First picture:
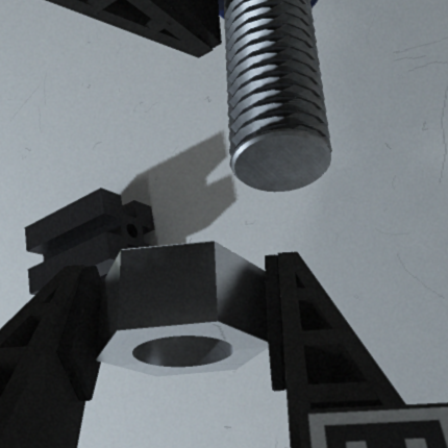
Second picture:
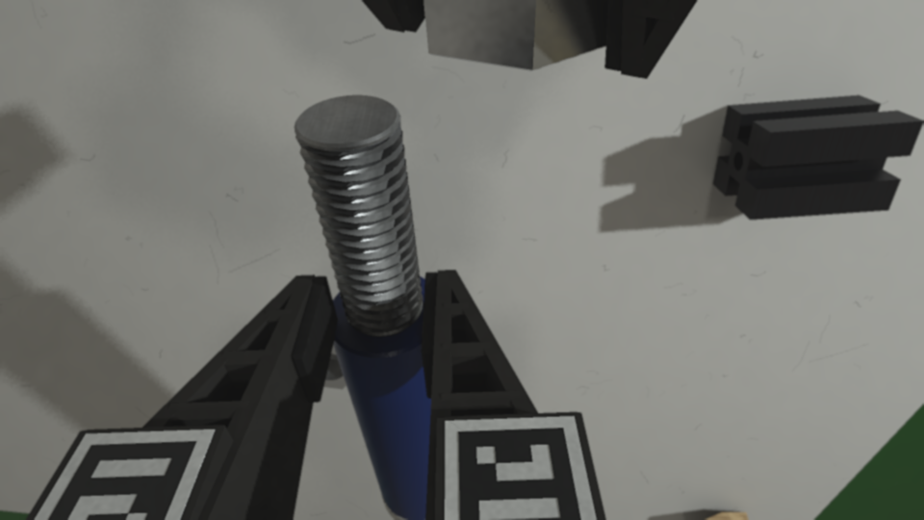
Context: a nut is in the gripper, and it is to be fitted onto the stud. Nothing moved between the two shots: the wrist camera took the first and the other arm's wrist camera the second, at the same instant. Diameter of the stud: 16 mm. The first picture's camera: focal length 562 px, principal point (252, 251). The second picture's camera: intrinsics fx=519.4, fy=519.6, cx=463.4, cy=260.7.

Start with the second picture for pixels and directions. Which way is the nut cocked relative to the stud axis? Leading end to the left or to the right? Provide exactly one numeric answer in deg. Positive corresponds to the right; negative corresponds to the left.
1

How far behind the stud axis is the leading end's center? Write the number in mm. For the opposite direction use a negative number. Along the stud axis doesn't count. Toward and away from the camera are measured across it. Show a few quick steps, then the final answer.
The second picture: leading end at (517, 29), stud at (347, 117)
The first picture: leading end at (182, 278), stud at (281, 165)
Let g be the gap along the axis, d the offset away from the second picture's camera, and s the offset to the right in the second picture
s ≈ 25.5 mm
In the second picture it looks 8.6 mm out along the axis: 0.89 g + 0.45 d - 0.08 s = 8.6
In the first picture it looks -19.1 mm across the axis (right is positive): 0.5 d - 0.87 s = -19.1
Solving: g = 8.8 mm, d = 6.2 mm
So: 6.2
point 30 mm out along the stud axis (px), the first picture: (299, 356)
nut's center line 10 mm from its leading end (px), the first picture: (183, 331)
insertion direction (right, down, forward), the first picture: [-0.05, -0.89, 0.46]
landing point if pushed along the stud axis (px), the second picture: (514, 89)
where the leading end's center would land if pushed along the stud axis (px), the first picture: (183, 233)

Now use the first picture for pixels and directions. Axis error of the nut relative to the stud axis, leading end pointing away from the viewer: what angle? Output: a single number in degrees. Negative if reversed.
0

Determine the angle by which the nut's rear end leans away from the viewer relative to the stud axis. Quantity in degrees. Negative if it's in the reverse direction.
0
